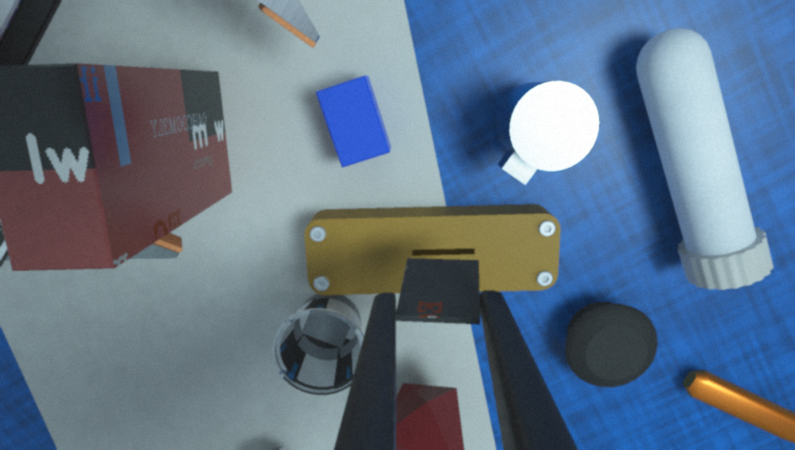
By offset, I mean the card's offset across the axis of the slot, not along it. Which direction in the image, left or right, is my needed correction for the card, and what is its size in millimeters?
Right, 1.0 mm

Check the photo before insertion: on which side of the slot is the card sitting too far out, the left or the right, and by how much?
The left, 1.0 mm

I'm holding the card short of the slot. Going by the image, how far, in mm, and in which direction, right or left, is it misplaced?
1.0 mm, left

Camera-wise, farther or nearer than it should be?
Nearer

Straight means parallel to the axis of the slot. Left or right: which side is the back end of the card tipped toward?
Left

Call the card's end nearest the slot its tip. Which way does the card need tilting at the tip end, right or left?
Left

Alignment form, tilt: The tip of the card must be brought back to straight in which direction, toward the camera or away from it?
The tip must be brought back 11° away from the camera.

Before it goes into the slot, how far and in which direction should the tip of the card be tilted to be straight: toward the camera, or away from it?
11° away from the camera
